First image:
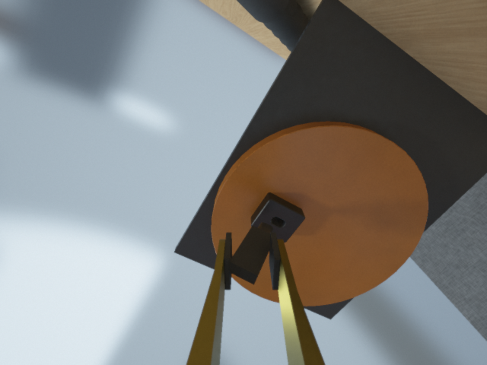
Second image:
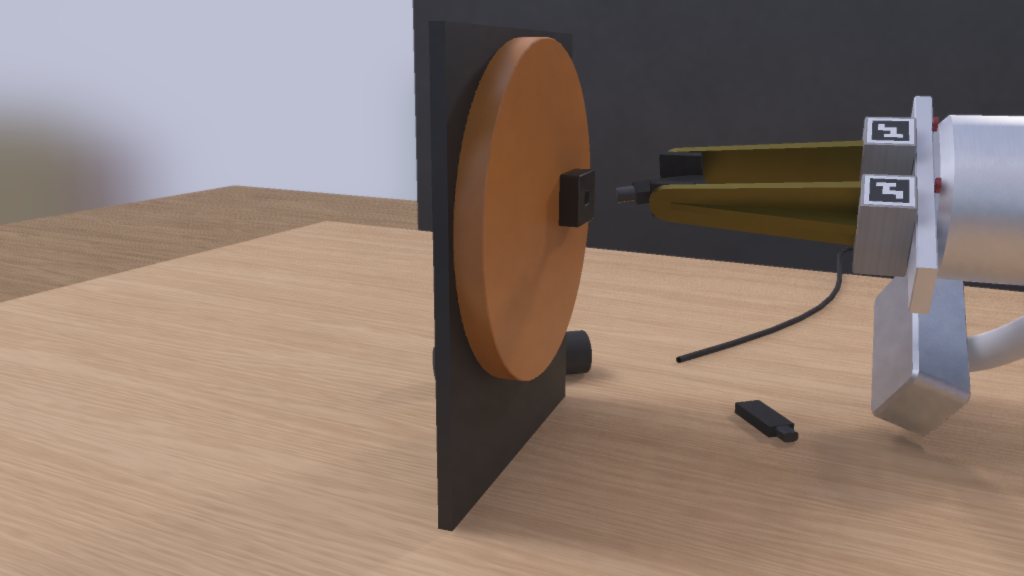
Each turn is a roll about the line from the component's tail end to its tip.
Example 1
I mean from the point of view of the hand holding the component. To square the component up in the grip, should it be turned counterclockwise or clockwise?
Counterclockwise
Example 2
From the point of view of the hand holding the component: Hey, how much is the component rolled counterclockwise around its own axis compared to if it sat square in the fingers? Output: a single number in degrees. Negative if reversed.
-16
